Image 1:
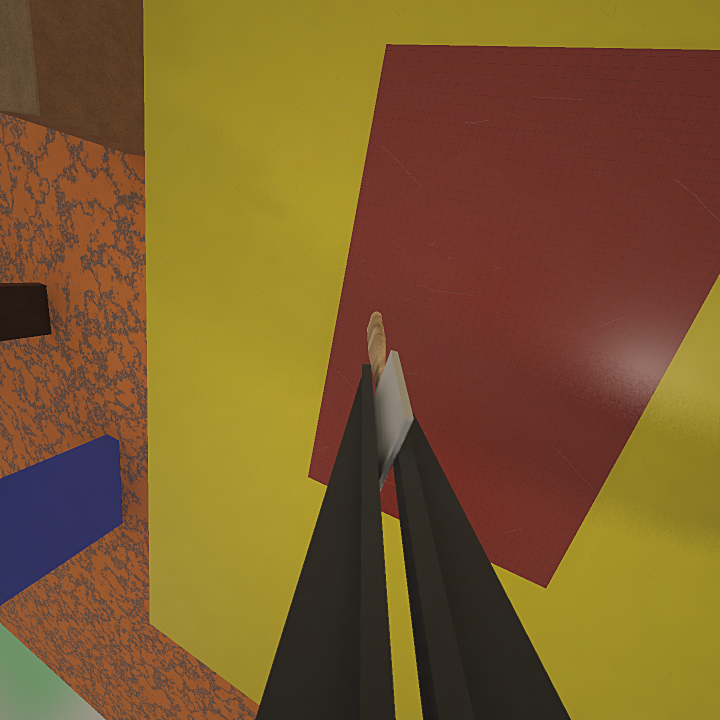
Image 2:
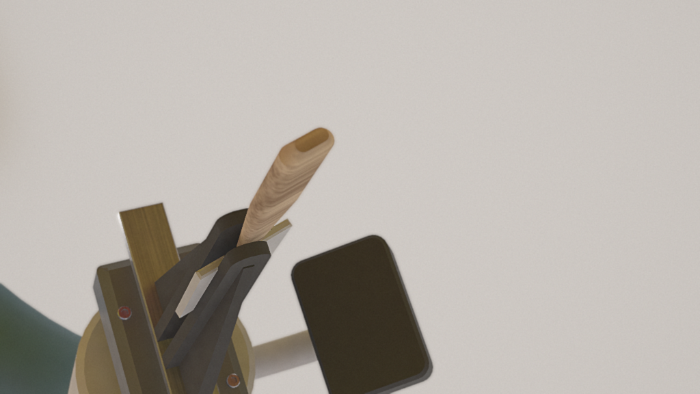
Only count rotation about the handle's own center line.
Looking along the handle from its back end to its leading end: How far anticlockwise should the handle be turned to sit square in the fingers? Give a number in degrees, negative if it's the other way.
16.6

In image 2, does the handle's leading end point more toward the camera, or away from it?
toward
